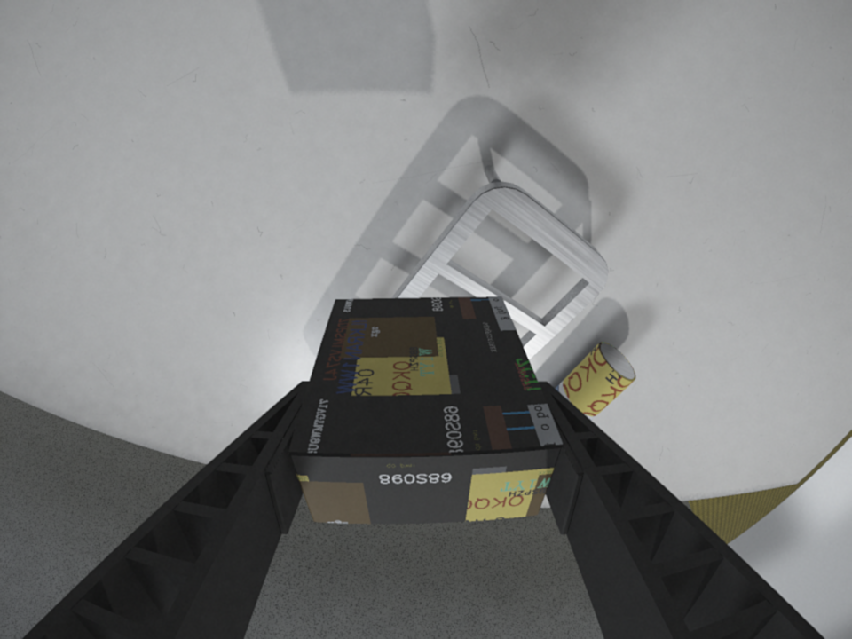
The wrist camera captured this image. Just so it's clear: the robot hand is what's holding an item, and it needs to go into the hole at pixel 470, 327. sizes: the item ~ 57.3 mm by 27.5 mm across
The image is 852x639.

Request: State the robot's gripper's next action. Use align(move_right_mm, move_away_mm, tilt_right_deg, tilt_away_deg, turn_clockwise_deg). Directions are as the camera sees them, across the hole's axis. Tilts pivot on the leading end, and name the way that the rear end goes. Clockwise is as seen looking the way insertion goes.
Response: align(21.4, 35.1, -3, 7, 34)

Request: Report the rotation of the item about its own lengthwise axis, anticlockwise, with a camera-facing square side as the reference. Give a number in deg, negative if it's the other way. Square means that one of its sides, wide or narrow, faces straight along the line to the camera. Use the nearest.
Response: -2
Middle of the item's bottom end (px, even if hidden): (419, 331)
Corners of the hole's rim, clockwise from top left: (438, 273), (537, 334), (496, 372), (400, 320)
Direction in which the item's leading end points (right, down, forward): [-0.04, -0.50, 0.86]

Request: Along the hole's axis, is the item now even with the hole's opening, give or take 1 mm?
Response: No
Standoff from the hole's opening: 44 mm
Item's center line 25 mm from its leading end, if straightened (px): (417, 381)
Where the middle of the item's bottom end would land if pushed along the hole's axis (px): (420, 269)
